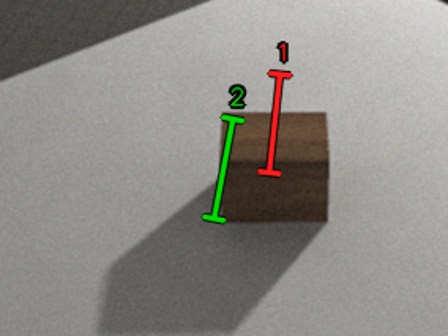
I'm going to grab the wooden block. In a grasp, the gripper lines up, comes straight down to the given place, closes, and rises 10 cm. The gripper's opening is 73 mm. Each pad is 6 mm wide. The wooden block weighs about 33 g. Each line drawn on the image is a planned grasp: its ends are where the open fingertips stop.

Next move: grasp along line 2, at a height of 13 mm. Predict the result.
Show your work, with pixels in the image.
Open fingertips: (214, 218) and (232, 119)
Way in: clear.
The fingers overlap it by 20 mm from their tips.
Width at the pads: 34 mm
Once gripped, the pads press on it head-on.
Weight: about 33 g
Center of mass: (274, 167), 22 mm horizontally from the middle of where it's gripped
The pads can hold that.
Answer: It's held firmly, and lifts cleanly.
